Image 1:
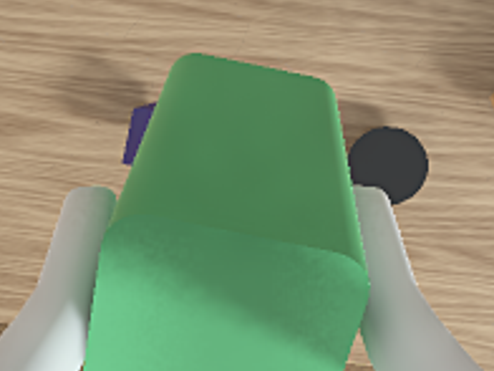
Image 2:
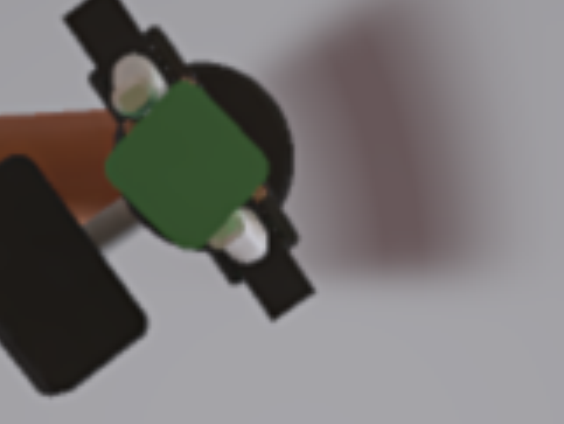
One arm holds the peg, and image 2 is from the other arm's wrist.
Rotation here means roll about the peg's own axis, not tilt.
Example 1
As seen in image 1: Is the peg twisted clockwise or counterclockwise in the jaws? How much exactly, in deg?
11° clockwise
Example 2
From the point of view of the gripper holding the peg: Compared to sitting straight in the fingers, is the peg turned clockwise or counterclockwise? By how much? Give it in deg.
11° clockwise
